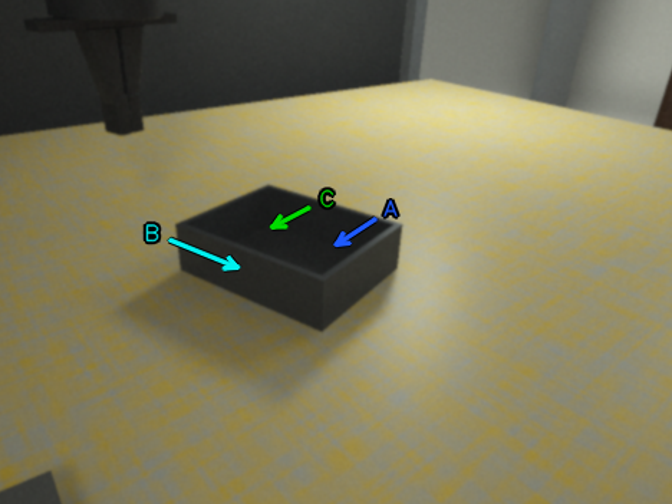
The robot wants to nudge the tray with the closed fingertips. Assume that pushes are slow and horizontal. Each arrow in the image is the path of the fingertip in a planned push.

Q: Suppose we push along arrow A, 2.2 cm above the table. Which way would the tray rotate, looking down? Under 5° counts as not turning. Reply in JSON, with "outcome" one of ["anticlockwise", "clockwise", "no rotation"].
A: {"outcome": "clockwise"}

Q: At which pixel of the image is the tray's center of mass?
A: [291, 253]
